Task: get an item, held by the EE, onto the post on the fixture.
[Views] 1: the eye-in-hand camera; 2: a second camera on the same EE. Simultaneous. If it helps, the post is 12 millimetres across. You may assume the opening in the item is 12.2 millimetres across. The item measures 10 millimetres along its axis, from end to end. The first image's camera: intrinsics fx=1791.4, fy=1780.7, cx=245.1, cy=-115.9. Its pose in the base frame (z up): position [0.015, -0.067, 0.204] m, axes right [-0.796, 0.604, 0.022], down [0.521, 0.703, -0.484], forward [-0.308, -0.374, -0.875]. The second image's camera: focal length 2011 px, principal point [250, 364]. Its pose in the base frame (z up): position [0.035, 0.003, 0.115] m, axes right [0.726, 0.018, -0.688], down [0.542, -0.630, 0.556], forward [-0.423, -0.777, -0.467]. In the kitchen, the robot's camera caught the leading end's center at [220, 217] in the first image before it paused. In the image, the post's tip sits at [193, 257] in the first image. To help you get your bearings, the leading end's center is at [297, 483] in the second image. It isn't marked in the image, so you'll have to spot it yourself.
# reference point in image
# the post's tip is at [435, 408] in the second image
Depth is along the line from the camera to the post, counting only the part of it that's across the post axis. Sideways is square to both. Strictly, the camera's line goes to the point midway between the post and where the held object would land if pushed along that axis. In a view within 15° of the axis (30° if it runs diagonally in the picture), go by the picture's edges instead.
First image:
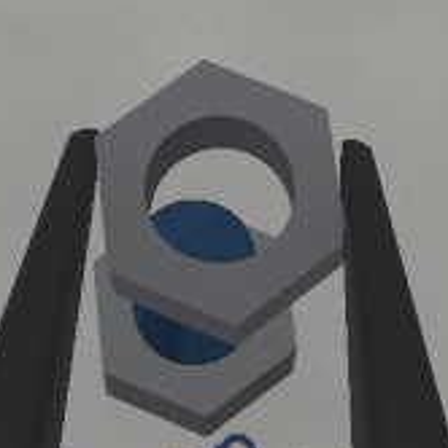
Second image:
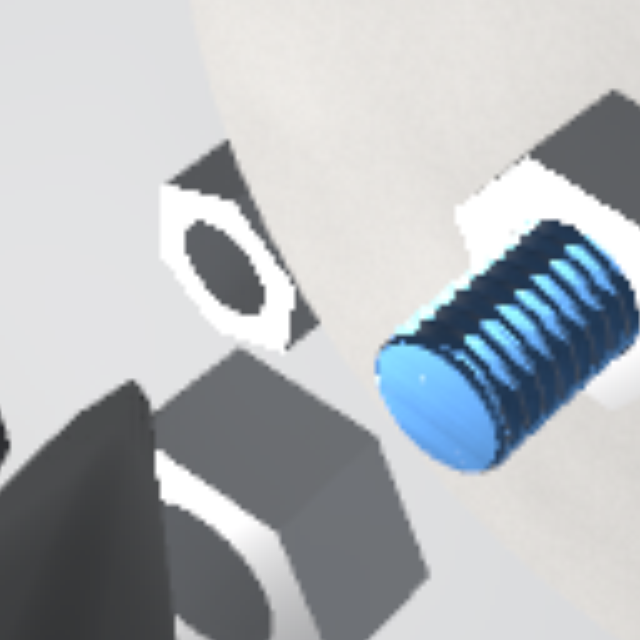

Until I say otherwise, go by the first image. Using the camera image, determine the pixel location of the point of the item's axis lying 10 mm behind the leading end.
[219, 188]
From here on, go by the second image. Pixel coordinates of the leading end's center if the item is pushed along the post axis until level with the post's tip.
[417, 380]
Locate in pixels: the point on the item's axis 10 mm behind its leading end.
[200, 575]
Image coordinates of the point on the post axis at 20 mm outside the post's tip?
[236, 583]
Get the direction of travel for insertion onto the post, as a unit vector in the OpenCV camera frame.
[0.69, -0.56, 0.47]
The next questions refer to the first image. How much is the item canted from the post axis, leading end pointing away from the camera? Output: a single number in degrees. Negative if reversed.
5
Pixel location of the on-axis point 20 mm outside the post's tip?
[192, 185]
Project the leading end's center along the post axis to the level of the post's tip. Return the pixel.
[219, 259]
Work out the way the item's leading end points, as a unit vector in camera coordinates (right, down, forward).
[0.00, 0.40, 0.92]
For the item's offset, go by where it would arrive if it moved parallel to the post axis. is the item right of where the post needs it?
yes
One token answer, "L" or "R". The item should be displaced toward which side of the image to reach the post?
L
